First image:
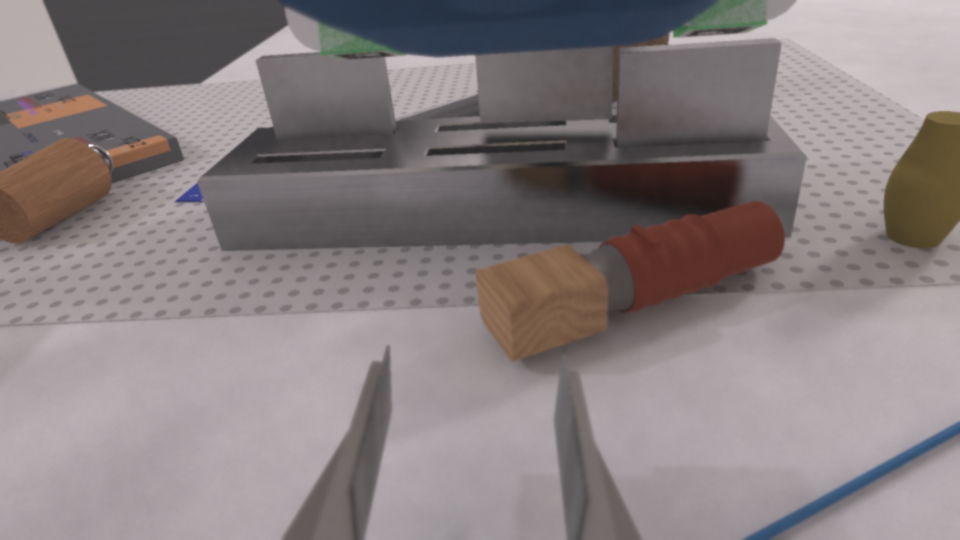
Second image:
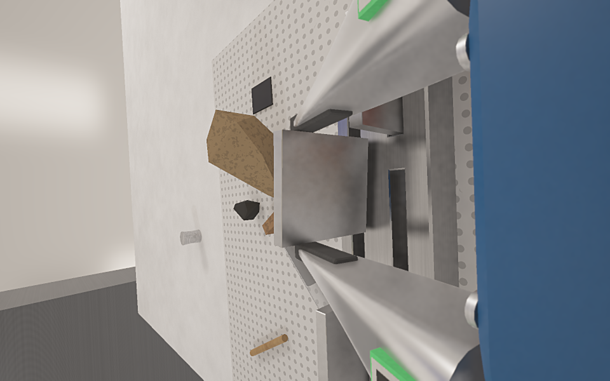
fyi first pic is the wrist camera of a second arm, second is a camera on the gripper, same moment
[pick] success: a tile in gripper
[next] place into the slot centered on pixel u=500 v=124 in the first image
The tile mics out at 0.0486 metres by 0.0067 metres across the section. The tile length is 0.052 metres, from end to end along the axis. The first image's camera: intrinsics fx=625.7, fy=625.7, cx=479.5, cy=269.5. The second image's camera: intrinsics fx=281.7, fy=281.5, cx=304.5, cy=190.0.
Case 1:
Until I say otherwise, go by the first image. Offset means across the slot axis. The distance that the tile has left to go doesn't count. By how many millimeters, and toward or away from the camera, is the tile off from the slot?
8 mm toward the camera.

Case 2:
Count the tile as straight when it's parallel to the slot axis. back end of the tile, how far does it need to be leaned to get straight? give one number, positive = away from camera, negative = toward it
-6°

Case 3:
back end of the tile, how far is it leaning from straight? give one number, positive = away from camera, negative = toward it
+6°

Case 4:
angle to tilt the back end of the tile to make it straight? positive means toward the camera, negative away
+6°

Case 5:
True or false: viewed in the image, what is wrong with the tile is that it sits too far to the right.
True
